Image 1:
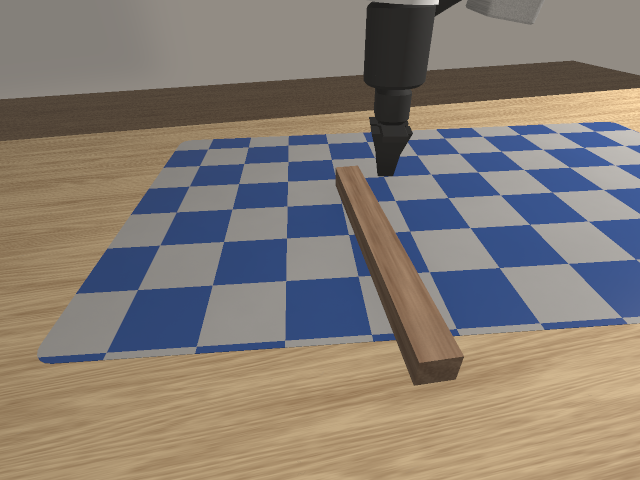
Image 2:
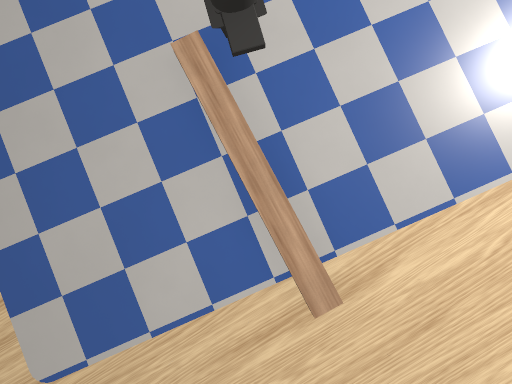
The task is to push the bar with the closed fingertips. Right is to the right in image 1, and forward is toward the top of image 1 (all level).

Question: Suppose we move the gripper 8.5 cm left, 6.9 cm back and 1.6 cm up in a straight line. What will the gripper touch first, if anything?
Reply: The bar
